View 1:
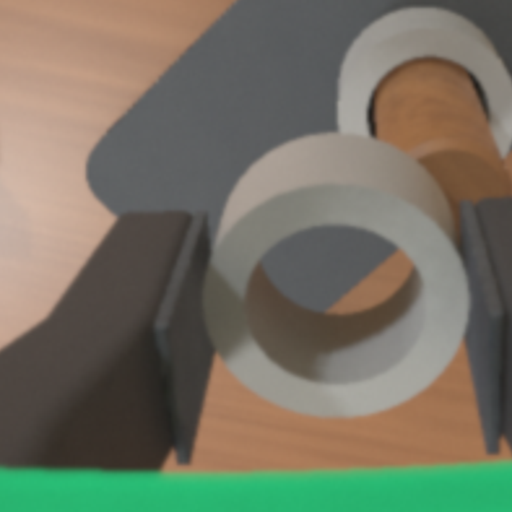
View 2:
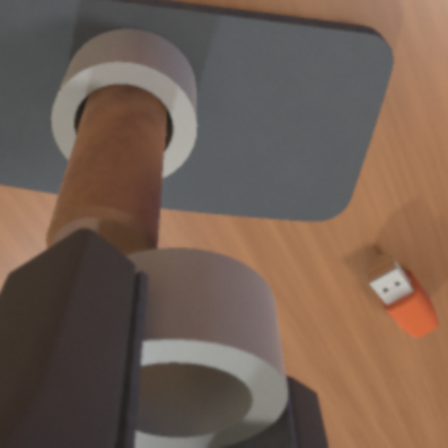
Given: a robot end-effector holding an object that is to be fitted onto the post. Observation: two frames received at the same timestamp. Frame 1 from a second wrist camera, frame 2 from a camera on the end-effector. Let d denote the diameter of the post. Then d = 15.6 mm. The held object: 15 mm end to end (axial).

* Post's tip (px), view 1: [449, 203]
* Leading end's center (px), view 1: [337, 243]
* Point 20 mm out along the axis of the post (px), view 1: [467, 281]
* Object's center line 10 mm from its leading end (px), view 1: [336, 283]
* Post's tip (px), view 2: [100, 253]
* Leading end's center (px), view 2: [178, 313]
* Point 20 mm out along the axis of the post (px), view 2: [80, 369]
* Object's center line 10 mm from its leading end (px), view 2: [177, 369]
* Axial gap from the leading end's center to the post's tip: 4 mm
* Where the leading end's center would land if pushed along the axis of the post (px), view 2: [179, 295]
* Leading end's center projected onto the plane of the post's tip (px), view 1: [337, 230]

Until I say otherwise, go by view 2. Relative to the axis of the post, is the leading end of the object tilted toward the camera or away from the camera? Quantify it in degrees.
0°

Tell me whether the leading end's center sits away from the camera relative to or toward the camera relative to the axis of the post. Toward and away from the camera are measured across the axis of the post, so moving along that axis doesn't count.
Away

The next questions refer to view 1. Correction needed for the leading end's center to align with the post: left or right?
Right

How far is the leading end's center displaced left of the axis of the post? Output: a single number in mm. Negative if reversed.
+13
